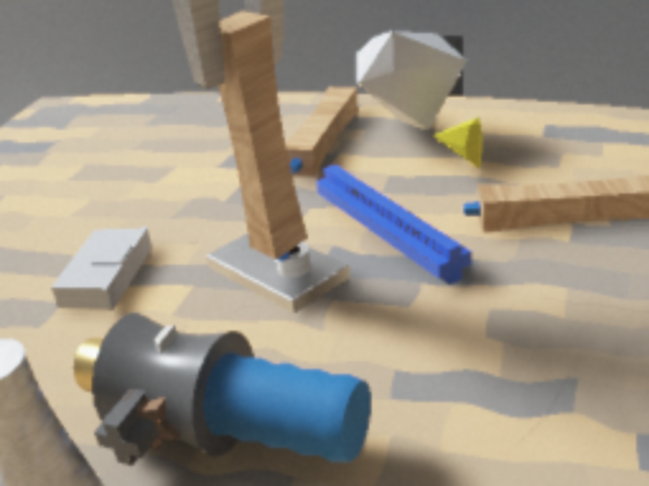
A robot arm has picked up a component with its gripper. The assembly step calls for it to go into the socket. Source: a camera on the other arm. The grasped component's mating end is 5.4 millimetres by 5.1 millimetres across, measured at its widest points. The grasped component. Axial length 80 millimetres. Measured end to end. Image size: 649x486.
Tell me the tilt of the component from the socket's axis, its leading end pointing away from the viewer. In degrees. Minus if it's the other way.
2
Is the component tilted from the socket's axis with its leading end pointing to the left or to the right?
Right
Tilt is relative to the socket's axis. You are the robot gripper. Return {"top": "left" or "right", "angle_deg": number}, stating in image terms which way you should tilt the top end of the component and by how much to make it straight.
{"top": "right", "angle_deg": 3}
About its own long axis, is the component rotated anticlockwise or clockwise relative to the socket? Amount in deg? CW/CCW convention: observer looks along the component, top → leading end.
Can't tell exactly from this view: probably between 13° clockwise and 59° anticlockwise. I'd look again from closer, or from another side.
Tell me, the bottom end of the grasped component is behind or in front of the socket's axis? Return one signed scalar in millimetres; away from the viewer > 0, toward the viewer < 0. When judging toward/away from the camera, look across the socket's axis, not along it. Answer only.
-5
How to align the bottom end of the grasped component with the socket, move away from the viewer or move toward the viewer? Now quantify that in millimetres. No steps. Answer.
5 mm away
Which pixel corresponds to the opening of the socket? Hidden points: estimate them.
(292, 249)
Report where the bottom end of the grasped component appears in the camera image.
(282, 258)
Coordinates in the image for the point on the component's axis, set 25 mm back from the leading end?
(268, 191)
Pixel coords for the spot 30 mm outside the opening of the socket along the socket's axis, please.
(280, 167)
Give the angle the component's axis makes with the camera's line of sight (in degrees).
57
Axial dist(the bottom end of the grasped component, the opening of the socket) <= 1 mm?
Yes
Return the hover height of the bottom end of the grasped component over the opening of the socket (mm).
0
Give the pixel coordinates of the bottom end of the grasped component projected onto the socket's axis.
(291, 249)
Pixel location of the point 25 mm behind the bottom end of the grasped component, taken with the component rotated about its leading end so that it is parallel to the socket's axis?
(272, 189)
